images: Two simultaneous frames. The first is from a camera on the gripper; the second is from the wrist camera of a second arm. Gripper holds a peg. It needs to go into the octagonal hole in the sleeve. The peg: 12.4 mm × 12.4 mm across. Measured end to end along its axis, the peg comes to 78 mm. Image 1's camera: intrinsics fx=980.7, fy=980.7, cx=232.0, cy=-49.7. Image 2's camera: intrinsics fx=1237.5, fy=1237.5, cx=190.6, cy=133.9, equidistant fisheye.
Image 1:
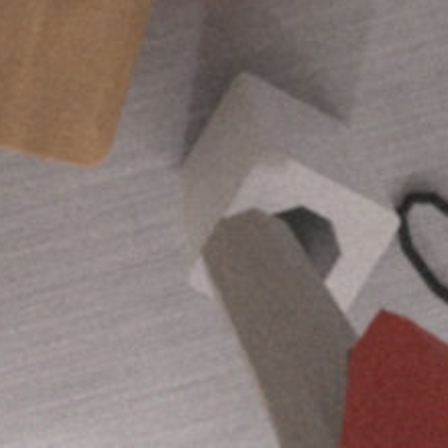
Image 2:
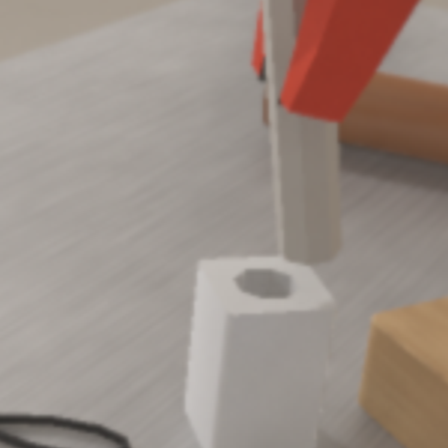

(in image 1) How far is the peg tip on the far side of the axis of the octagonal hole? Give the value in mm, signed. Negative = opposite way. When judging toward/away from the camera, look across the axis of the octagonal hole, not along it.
-5.8
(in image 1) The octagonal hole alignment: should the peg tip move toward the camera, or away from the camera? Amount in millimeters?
5.8 mm away
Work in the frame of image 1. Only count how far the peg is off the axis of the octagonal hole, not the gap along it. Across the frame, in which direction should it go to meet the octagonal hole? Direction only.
right
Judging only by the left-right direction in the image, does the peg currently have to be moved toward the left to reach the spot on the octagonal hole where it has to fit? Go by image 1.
No
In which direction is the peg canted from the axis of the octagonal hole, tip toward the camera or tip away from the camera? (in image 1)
Toward
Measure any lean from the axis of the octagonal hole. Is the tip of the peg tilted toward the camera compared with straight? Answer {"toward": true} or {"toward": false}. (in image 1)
{"toward": true}
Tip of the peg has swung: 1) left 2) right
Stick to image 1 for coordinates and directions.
1
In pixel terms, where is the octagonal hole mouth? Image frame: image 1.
(294, 250)
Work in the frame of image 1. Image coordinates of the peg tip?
(246, 251)
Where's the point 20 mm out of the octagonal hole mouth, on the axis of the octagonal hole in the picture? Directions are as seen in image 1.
(318, 326)
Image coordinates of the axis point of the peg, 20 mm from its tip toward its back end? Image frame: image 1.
(293, 340)
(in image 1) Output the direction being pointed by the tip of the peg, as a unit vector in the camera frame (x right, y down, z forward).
[-0.27, -0.24, 0.93]
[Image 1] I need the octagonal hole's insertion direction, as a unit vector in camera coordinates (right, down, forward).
[-0.09, -0.18, 0.98]
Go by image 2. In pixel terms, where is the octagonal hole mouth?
(266, 283)
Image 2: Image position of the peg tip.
(309, 248)
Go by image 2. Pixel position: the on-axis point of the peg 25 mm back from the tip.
(304, 141)
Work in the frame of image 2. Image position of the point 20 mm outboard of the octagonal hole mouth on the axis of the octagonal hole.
(277, 195)
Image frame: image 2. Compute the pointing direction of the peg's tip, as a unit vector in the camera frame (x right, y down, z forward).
[0.09, 0.90, 0.43]
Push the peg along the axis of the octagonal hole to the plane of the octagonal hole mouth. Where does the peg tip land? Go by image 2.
(305, 280)
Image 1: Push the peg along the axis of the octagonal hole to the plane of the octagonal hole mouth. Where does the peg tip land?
(241, 227)
